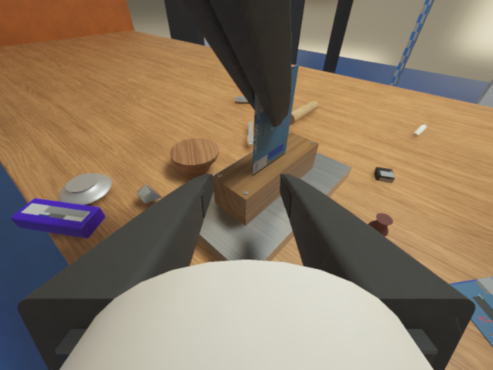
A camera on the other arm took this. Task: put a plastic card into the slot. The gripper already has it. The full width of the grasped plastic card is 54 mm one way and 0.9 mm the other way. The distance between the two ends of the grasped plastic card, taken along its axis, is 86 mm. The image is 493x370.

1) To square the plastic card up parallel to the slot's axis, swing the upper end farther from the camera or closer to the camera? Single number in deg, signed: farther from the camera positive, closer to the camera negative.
0

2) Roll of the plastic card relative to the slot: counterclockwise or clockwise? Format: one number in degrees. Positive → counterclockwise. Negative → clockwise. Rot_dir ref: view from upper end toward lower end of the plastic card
0

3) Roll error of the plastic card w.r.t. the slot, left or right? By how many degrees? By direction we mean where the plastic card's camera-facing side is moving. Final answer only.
0°

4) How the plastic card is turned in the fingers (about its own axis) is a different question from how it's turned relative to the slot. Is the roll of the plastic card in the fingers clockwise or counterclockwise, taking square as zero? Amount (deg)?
5° counterclockwise
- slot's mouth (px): [269, 163]
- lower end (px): [270, 161]
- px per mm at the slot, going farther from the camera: 0.6
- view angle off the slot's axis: 54°
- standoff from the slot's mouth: 2.2 mm
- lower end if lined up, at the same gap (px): [270, 161]
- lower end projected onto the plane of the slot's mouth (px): [269, 163]
